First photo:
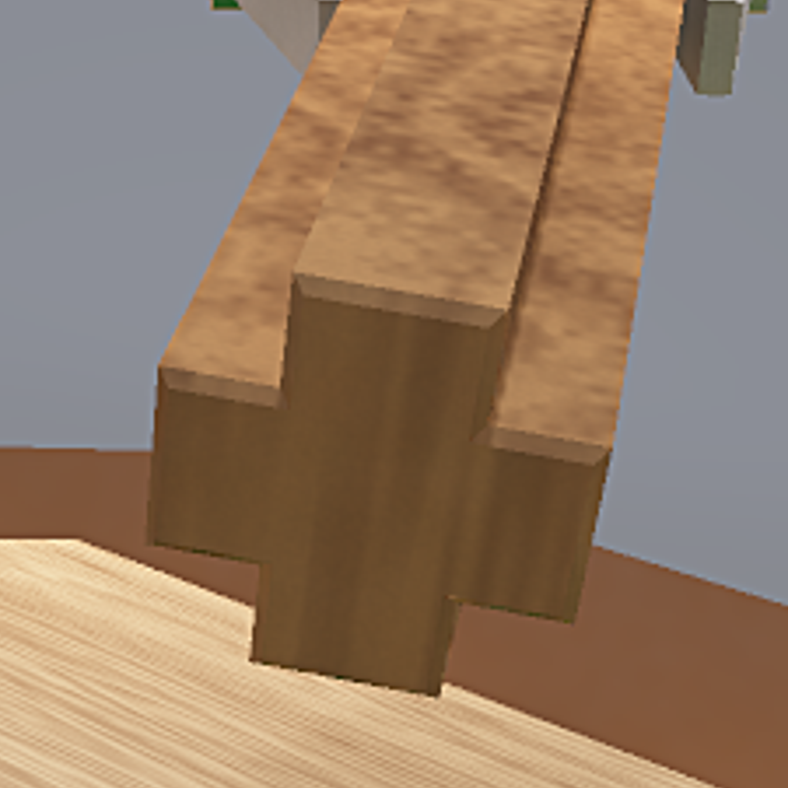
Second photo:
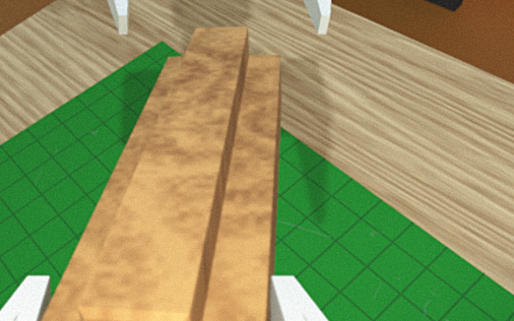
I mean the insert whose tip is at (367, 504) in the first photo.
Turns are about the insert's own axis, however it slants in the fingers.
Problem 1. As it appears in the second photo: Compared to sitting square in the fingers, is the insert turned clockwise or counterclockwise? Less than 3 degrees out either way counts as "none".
counterclockwise
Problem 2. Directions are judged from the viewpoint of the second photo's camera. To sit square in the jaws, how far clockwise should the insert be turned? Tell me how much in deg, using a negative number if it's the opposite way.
5.3
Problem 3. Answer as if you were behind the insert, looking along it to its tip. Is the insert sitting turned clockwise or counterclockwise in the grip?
counterclockwise
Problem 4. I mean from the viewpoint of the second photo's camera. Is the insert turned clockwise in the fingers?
no
